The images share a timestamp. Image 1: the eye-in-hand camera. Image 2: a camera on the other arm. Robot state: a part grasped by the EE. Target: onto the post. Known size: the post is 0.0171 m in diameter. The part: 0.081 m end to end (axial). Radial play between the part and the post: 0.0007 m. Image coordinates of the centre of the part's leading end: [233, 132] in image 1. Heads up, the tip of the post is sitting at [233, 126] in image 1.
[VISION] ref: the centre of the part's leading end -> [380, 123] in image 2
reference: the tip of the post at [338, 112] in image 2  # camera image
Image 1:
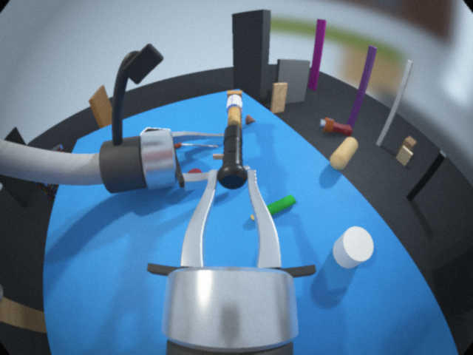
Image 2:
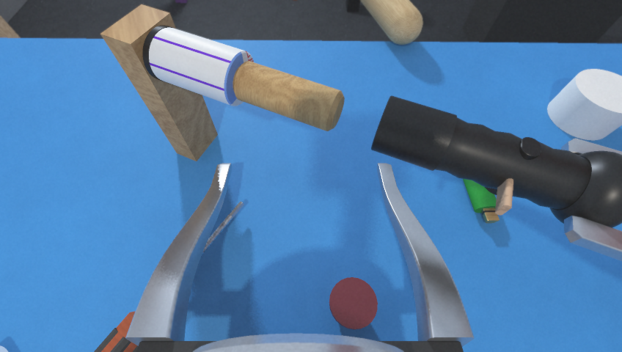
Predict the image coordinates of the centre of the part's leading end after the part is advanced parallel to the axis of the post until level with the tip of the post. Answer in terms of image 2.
[338, 109]
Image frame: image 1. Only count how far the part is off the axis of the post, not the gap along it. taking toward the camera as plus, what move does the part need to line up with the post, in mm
-2 mm
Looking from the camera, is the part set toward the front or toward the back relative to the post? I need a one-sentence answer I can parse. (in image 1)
It is set toward the front.
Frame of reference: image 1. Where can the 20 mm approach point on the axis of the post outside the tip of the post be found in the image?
[233, 134]
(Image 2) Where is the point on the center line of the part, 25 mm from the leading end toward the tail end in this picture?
[445, 144]
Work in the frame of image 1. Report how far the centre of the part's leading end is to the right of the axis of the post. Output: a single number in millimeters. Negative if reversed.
0
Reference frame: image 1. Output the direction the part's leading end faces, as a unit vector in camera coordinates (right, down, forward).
[0.00, -0.73, 0.68]
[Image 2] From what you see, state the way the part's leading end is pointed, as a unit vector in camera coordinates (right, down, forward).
[-0.92, -0.35, 0.20]
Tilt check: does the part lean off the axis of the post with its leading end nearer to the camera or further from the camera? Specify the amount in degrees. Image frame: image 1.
further, 1°
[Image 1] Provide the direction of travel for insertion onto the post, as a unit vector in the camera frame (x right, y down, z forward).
[0.01, -0.74, 0.67]
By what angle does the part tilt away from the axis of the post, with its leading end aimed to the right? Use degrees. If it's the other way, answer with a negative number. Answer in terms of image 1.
0
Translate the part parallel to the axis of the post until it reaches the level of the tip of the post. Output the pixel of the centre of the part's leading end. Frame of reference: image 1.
[233, 124]
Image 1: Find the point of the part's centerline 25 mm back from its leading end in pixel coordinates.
[233, 144]
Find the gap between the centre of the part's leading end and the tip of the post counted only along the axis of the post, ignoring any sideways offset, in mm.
17 mm
